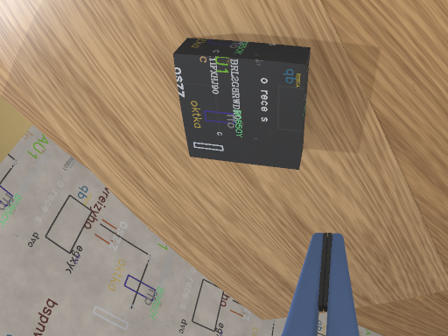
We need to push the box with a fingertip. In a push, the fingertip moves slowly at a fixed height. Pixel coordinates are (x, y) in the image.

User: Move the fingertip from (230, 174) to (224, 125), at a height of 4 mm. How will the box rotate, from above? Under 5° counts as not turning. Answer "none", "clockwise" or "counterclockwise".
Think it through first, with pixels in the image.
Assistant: In the image, it goes mostly up.
The center of mass is at (243, 105). Projected to the push's height, it's at (246, 99).
The push's line passes left of the center of mass.
Pushing up, left of the center of mass, turns it clockwise.
Answer: clockwise
